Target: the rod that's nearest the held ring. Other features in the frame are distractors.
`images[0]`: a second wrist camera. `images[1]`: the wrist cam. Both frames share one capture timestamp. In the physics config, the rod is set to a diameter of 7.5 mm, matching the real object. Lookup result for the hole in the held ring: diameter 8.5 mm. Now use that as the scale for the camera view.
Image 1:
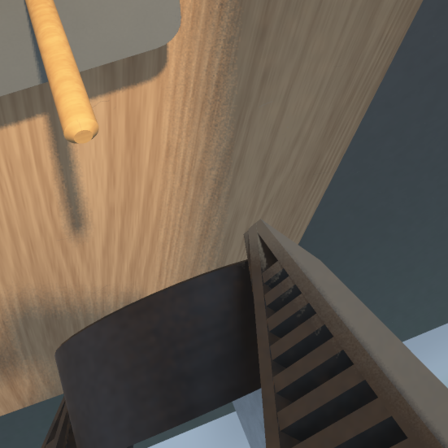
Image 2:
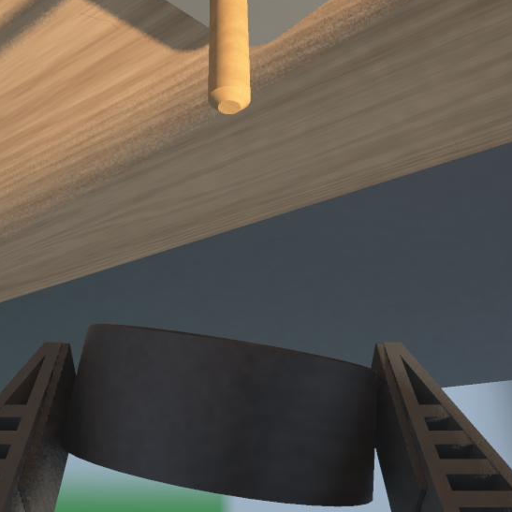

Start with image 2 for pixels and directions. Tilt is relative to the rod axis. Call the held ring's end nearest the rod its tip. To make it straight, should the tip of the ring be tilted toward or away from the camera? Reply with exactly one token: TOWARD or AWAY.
AWAY
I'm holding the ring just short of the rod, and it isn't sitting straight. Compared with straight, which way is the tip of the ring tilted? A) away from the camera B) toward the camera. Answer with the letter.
B
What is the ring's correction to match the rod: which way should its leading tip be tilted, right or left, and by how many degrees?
Left, 9 degrees
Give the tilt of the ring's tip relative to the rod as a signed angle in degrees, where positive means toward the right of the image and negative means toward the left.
+9°
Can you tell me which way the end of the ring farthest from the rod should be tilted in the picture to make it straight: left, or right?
Right
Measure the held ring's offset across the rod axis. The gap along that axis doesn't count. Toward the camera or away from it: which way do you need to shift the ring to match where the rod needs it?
Toward
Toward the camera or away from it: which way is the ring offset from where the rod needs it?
Away
